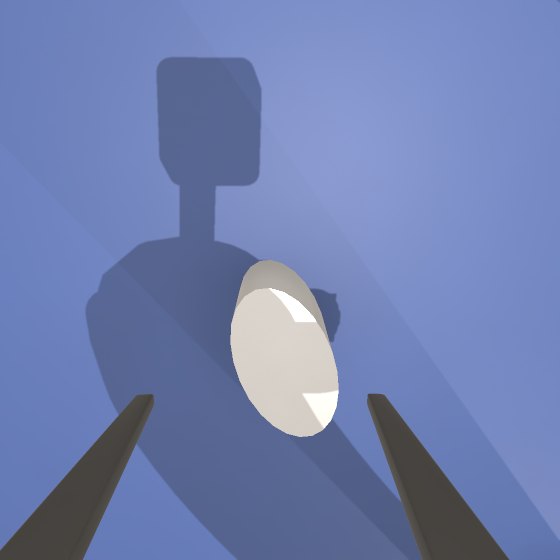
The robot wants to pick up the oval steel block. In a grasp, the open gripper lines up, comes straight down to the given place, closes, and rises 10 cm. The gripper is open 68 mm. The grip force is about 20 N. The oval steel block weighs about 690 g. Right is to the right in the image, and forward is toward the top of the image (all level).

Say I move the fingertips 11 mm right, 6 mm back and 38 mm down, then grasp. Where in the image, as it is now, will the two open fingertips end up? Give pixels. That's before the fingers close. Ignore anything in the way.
(207, 358) and (373, 358)

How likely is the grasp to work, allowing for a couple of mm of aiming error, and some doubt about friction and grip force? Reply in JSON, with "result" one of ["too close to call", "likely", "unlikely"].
{"result": "likely"}

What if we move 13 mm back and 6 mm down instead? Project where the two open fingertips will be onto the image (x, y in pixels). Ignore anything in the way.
(162, 421) and (361, 421)

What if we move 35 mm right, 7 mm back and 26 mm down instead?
(267, 377) and (443, 377)

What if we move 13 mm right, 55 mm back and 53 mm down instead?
(222, 436) and (363, 435)

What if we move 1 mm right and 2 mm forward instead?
(157, 394) and (371, 393)
